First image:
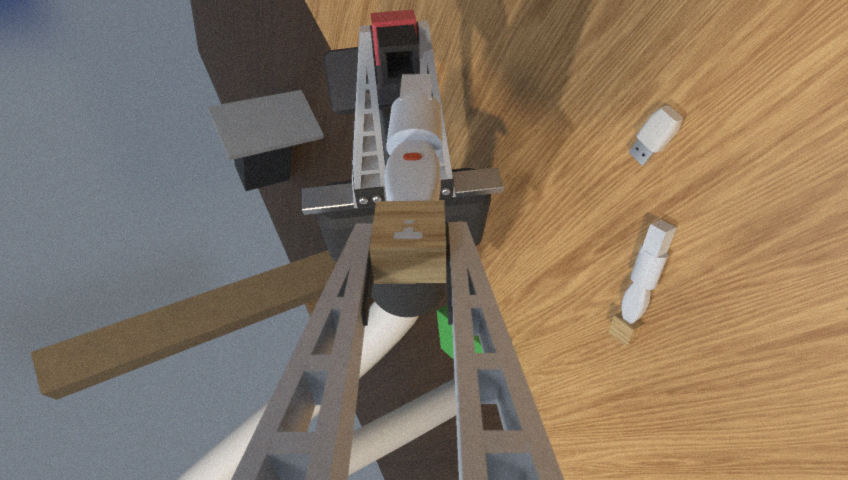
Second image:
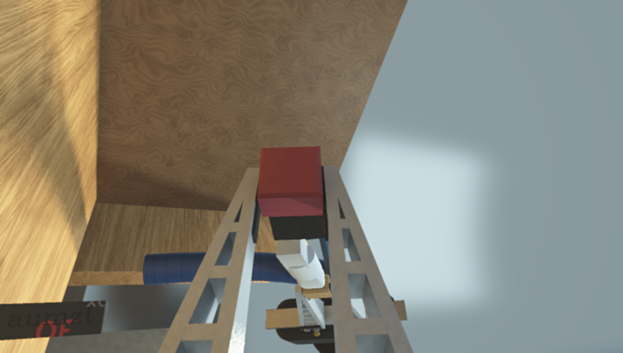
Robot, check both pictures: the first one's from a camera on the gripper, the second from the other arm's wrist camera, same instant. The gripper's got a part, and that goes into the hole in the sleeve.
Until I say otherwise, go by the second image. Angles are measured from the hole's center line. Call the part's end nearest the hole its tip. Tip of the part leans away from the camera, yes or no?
No
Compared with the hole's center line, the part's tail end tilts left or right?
right
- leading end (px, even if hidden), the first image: (417, 87)
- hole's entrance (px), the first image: (400, 64)
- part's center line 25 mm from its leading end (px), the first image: (415, 119)
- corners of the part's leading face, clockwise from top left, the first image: (403, 74), (430, 74), (430, 100), (404, 100)
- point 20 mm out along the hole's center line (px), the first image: (406, 90)
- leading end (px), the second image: (288, 242)
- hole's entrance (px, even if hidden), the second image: (295, 220)
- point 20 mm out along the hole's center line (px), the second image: (298, 243)
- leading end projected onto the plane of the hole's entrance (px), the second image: (284, 220)
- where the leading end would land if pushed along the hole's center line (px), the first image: (410, 63)
